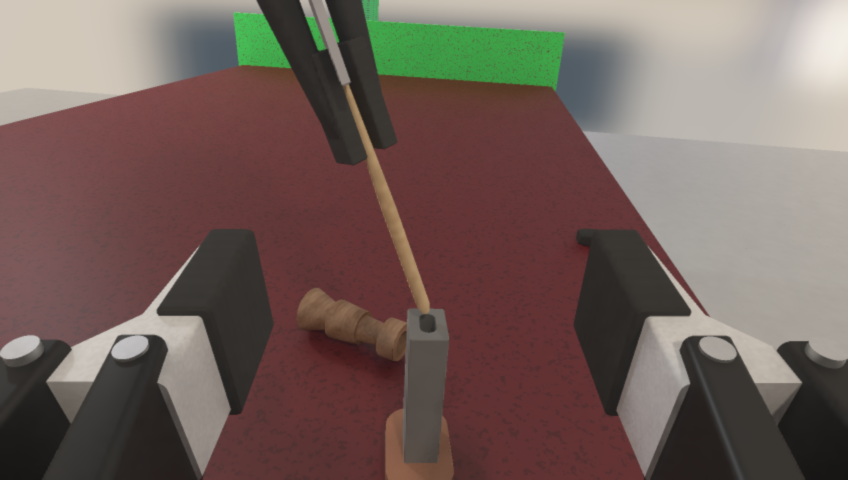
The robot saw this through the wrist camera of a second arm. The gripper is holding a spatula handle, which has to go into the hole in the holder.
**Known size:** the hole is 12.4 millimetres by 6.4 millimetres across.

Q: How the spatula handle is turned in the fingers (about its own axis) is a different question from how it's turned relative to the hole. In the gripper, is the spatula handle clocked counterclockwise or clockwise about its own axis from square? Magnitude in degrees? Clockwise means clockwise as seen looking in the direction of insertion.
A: clockwise, 27 deg
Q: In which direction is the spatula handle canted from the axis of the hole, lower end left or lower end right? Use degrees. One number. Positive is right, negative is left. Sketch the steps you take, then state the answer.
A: Lower end at (424, 309)
50 mm back along its center line: (382, 191)
If it were straight, that would be at (432, 184)
The difference has a component of 49.0 px left
At about 2.96 px/mm, that's 49.0 / 2.96 = 16.6 mm
Its top leans asin(16.6 / 50) = 19° that way, so its lower end points right
=> 19
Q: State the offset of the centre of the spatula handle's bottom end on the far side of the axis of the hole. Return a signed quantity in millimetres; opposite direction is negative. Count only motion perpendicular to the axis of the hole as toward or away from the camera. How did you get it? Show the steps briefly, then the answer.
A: Lower end at (424, 309), hole at (427, 323)
Gap along the axis ≈ 4.4 mm
Pushed straight in, it lands at (423, 318)
Its miss has a component of 3.9 px to the far side
Scale that way ≈ 1.5 px/mm
Offset = 3.9 / 1.5 = 2.6 mm
=> 2.6
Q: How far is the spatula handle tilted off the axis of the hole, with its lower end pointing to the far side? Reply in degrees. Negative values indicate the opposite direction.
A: 2
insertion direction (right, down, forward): [-0.05, 0.90, 0.44]
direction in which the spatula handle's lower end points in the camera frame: [0.29, 0.85, 0.44]
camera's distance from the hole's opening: 19.4 cm
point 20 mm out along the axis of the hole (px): (430, 277)
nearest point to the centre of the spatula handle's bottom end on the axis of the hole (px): (428, 313)
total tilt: 19 deg
